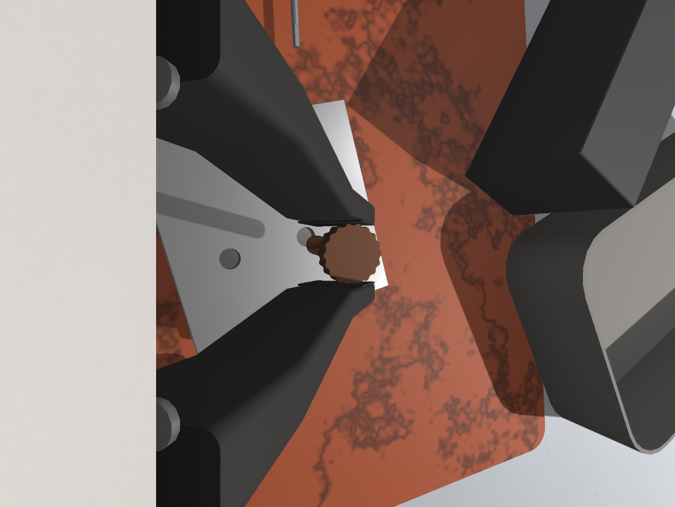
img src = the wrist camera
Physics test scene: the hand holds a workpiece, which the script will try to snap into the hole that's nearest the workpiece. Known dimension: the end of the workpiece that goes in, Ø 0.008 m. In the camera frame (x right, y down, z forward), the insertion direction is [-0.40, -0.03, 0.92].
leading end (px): [315, 244]
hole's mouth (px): [306, 236]
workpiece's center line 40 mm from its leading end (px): [349, 253]
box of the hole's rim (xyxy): [296, 227, 315, 246]
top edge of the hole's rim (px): [306, 226]
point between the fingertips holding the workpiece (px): [345, 253]
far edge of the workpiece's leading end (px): [323, 244]
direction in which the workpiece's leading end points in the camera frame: [-0.32, -0.09, 0.94]
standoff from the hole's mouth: 0.0172 m
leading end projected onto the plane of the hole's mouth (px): [301, 244]

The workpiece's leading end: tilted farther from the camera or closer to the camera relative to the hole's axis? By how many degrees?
farther, 5 deg

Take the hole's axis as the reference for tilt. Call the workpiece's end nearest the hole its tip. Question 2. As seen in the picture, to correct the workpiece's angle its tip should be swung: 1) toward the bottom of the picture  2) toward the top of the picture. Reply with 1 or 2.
1

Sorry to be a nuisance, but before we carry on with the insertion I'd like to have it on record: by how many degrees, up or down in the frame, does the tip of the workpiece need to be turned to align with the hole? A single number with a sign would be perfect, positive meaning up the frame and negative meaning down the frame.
-3°

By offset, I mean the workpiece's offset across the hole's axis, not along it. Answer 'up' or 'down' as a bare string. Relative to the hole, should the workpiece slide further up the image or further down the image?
up

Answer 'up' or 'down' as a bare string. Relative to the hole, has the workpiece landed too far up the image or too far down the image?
down

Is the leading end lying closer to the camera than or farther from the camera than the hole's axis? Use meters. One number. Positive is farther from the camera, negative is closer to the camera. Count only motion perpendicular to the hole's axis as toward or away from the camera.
-0.0020

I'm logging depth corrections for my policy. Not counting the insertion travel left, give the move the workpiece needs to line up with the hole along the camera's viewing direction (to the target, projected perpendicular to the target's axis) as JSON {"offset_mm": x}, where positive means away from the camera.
{"offset_mm": 2.0}
